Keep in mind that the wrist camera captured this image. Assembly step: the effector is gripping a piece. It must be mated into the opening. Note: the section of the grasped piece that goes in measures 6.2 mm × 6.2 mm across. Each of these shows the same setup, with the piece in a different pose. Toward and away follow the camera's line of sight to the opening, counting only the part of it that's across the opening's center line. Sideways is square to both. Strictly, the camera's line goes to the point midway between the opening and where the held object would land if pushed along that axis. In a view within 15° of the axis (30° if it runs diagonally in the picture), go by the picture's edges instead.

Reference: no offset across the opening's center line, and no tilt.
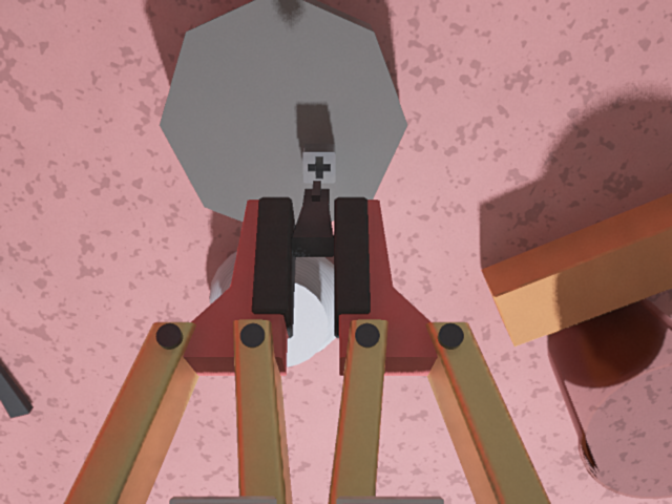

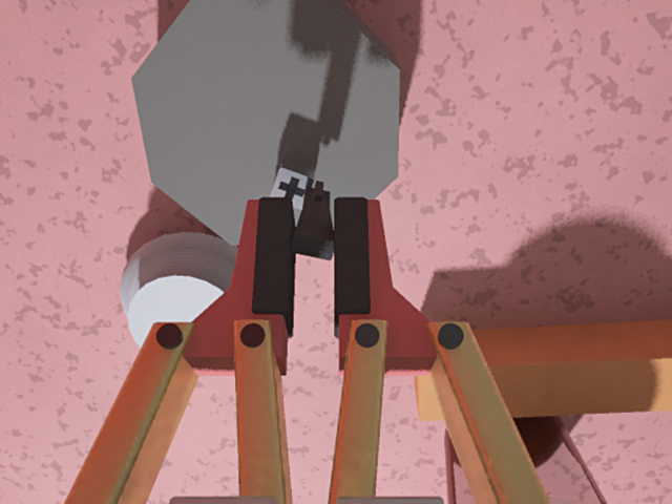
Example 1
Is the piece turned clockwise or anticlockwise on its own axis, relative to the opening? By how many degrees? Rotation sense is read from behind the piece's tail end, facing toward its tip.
7.2° anticlockwise
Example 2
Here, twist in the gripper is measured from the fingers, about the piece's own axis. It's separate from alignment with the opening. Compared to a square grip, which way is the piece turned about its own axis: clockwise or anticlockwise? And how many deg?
13.3° clockwise
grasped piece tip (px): [317, 192]
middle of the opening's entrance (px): [291, 189]
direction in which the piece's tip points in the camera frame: [0.00, -0.44, 0.90]

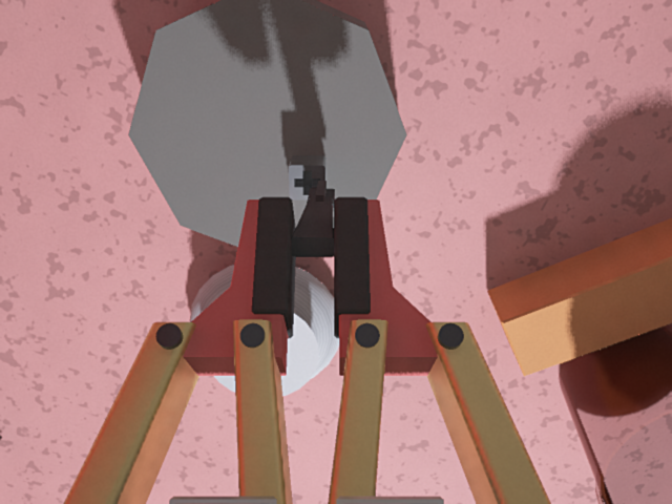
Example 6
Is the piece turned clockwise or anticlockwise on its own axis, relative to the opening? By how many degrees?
0.0°
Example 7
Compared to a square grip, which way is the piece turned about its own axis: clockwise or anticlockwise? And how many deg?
0.0°
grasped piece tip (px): [322, 192]
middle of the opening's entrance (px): [307, 183]
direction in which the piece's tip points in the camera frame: [0.04, -0.44, 0.90]

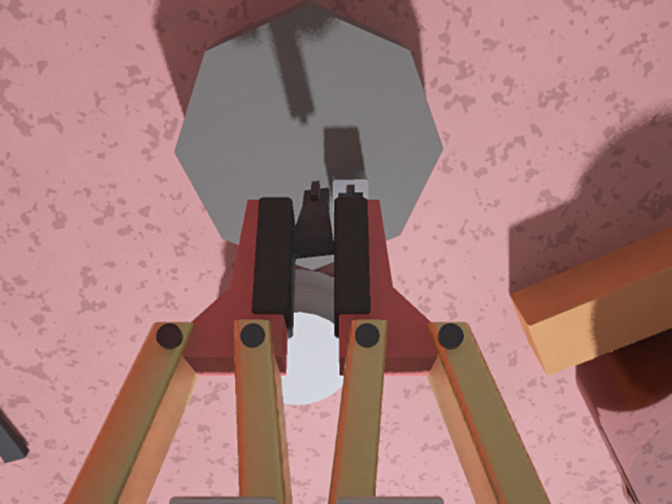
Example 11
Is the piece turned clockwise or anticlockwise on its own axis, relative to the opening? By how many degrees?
7.2° anticlockwise
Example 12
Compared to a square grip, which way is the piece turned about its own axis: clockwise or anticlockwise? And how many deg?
7.2° anticlockwise
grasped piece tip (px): [317, 192]
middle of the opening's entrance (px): [350, 196]
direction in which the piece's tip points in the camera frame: [0.00, -0.44, 0.90]

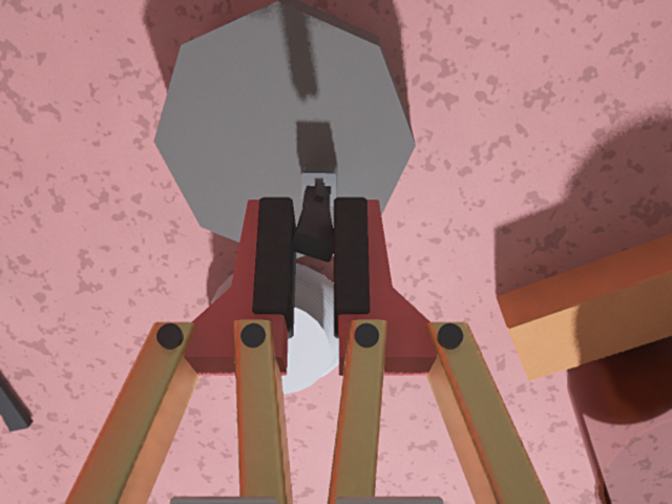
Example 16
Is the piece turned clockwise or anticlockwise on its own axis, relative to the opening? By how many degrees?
19.7° clockwise
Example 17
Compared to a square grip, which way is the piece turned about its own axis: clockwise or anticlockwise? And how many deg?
19.7° clockwise
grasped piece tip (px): [317, 192]
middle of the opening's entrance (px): [319, 189]
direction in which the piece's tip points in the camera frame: [0.00, -0.44, 0.90]

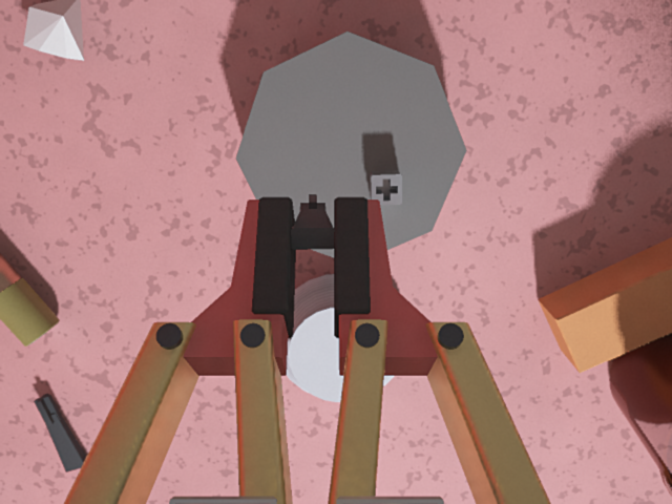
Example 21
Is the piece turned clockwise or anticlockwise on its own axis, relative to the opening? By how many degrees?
2.0° clockwise
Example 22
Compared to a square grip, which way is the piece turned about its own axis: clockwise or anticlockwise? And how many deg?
0.0°
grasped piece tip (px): [312, 206]
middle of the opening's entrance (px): [386, 190]
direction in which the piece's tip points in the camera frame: [-0.04, -0.28, 0.96]

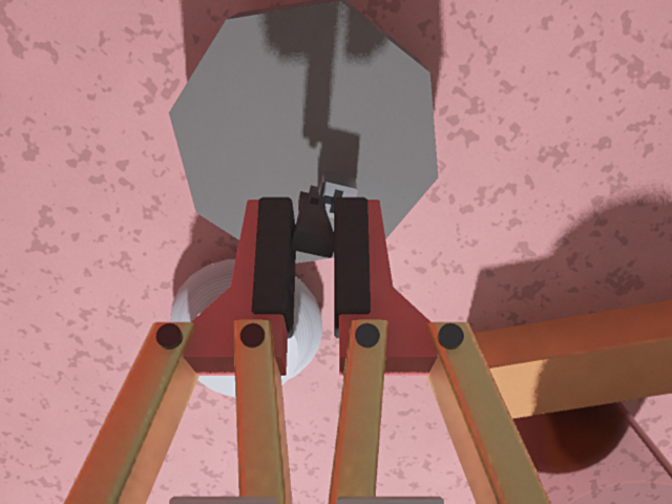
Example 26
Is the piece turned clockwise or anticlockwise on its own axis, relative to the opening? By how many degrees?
0.7° clockwise
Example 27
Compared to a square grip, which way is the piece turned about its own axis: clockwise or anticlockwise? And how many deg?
14.5° clockwise
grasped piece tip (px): [311, 197]
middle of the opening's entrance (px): [336, 201]
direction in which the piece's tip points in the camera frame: [-0.05, -0.38, 0.92]

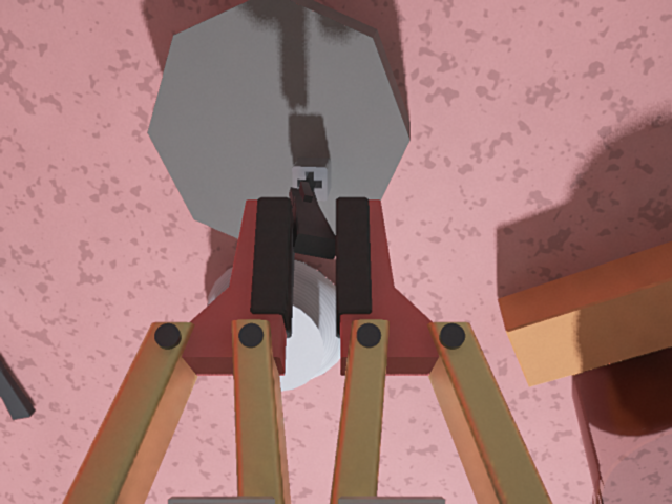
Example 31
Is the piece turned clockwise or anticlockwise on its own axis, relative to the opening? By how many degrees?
15.8° clockwise
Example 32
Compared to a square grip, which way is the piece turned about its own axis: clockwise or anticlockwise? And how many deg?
15.8° clockwise
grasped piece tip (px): [301, 192]
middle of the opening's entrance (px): [309, 183]
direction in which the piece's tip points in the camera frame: [-0.15, -0.43, 0.89]
